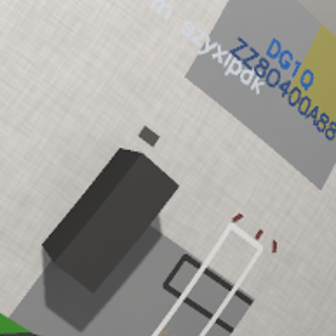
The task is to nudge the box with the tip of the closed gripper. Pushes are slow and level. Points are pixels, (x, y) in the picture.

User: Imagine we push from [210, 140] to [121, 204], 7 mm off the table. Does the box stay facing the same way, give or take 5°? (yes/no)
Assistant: yes

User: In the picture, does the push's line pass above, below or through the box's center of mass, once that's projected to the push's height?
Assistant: Through it

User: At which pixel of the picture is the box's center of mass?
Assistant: [108, 217]

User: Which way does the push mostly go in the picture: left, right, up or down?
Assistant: left
